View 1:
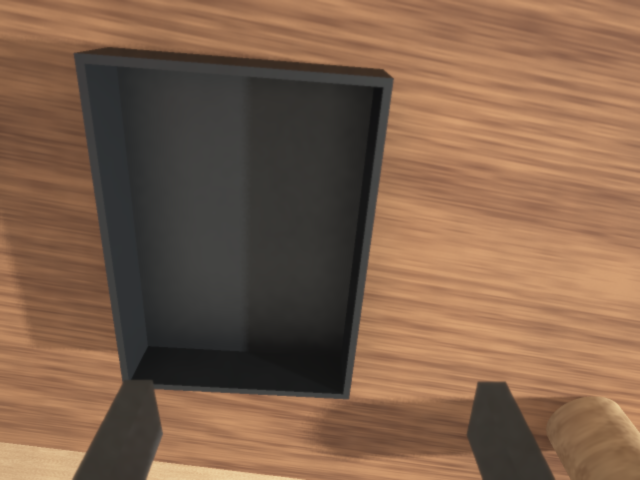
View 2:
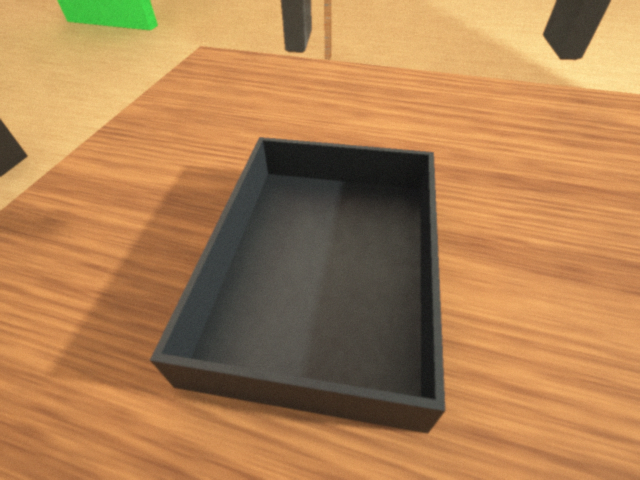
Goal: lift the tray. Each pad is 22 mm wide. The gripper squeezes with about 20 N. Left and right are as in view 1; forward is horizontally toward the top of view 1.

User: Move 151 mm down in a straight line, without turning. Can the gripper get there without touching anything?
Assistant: No.
